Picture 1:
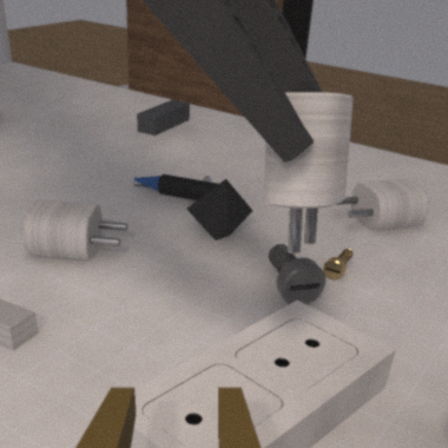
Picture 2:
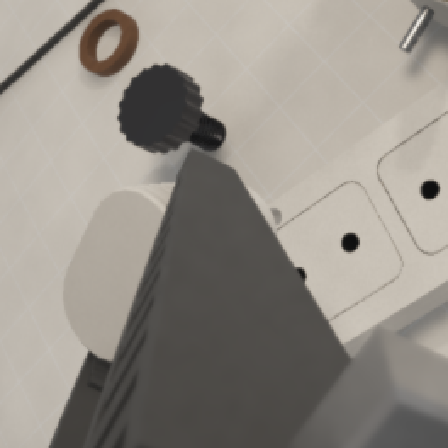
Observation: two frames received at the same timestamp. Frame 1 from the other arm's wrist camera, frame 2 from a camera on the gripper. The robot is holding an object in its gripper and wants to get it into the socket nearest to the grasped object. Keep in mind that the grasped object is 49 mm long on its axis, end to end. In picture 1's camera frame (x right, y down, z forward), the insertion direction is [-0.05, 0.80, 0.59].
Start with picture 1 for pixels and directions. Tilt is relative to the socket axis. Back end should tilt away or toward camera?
toward

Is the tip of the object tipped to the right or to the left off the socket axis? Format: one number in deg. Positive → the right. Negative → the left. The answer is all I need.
5.4

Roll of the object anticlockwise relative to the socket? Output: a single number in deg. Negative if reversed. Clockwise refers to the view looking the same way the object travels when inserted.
19.6

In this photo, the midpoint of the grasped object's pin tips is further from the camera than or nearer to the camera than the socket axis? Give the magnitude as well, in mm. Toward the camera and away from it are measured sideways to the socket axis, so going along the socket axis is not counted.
further, 2.5 mm

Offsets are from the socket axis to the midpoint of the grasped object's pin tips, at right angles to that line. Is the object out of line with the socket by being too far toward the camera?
No
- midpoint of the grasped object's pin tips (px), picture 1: (302, 247)
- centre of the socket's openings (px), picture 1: (297, 352)
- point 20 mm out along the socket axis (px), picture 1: (304, 308)
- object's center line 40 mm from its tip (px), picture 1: (309, 125)
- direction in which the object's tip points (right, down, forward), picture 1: [-0.01, 0.94, 0.35]
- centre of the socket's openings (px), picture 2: (323, 260)
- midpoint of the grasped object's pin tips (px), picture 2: (255, 248)
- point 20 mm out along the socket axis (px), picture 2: (291, 248)
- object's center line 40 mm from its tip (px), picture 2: (148, 271)
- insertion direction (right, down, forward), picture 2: [0.54, 0.15, 0.83]
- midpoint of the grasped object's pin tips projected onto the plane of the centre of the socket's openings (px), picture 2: (331, 274)
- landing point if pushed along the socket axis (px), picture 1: (287, 347)

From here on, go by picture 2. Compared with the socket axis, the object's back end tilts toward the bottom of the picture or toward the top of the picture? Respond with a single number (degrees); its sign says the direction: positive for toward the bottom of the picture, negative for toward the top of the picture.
15.7

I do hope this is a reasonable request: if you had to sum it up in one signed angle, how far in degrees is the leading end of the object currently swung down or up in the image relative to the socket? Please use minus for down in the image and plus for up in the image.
+15.7°
